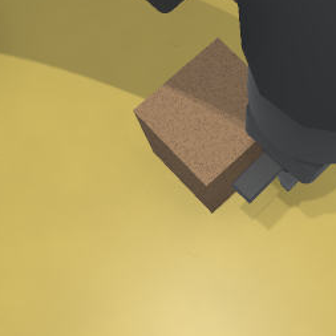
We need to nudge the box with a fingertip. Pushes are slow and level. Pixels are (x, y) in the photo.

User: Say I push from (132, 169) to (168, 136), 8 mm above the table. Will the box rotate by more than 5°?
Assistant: Yes.
